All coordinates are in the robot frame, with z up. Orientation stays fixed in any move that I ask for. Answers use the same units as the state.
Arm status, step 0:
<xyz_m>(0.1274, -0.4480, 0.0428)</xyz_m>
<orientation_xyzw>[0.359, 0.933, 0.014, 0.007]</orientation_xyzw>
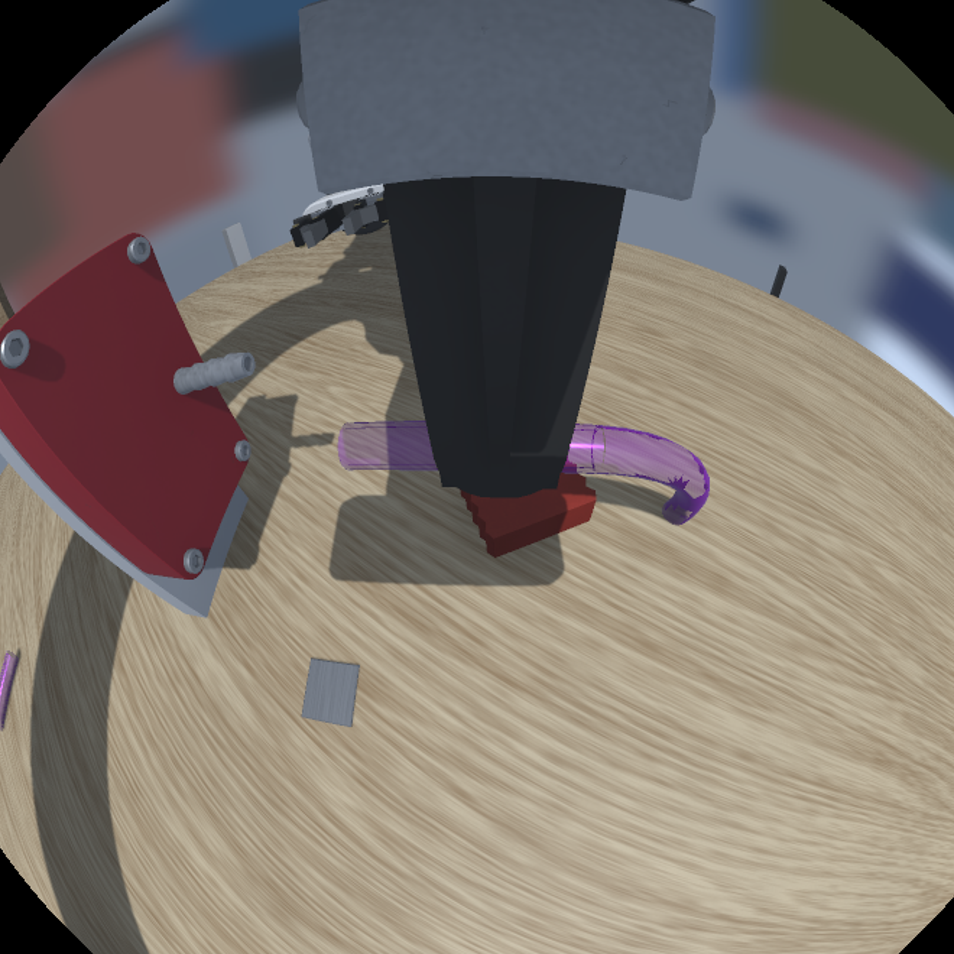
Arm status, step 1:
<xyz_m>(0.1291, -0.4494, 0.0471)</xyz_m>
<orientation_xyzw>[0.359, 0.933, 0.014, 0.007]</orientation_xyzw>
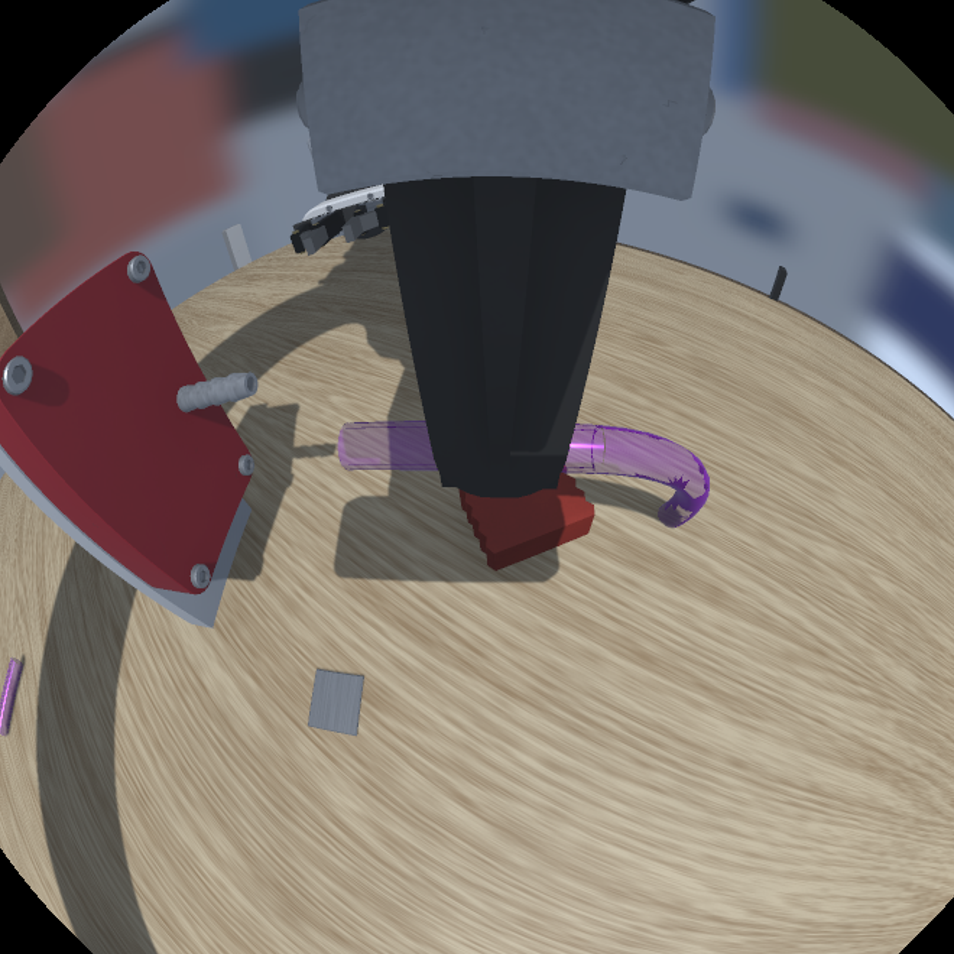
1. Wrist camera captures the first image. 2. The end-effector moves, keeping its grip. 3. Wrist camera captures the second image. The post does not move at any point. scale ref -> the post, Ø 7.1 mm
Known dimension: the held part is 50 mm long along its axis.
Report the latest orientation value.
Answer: [0.359, 0.933, 0.014, 0.007]
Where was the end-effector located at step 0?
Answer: (0.1274, -0.4480, 0.0428)
